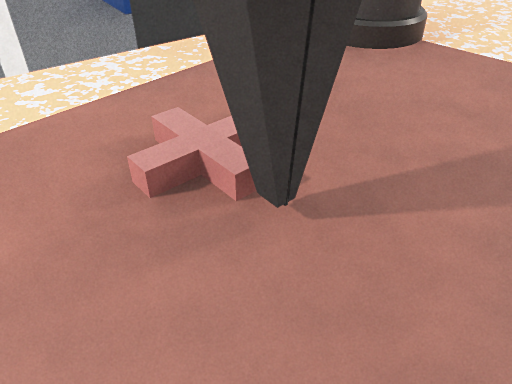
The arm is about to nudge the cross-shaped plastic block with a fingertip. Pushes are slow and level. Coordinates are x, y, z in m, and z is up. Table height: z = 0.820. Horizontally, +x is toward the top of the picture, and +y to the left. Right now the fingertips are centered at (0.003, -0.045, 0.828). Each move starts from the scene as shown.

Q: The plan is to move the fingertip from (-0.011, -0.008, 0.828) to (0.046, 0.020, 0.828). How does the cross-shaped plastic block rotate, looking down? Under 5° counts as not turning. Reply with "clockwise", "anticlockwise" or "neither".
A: clockwise

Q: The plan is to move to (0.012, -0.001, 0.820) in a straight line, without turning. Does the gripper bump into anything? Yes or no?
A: Yes

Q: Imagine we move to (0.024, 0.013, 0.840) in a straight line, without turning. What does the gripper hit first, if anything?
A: The cross-shaped plastic block
